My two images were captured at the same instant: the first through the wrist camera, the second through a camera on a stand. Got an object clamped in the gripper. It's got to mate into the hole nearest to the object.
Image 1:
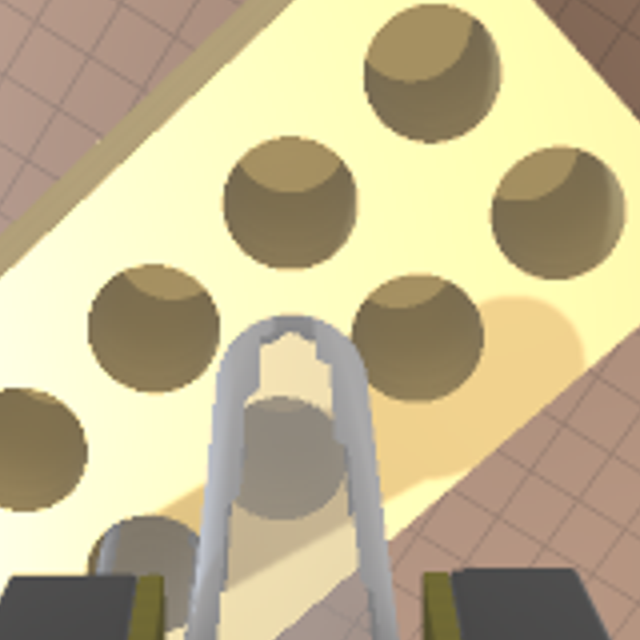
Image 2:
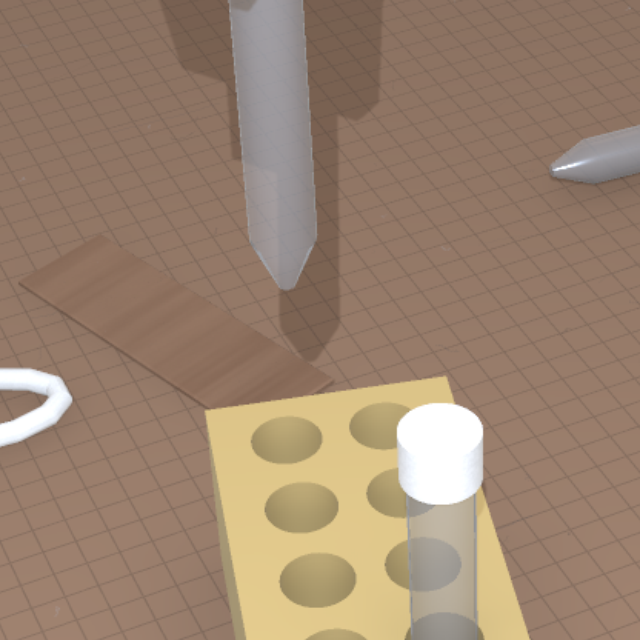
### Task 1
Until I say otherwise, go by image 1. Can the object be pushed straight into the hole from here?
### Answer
Yes. It's lined up and straight, so push it straight in.
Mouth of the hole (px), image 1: [290, 204]
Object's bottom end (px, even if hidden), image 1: [291, 350]
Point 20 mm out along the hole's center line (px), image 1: [290, 240]
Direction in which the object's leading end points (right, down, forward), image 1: [-0.02, -0.34, 0.94]
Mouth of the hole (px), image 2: [301, 507]
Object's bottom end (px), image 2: [286, 284]
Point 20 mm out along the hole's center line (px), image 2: [296, 441]
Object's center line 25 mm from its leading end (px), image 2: [279, 186]
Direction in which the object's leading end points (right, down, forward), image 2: [0.04, 0.77, 0.64]
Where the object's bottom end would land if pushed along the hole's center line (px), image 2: [303, 508]
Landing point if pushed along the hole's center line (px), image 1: [289, 209]
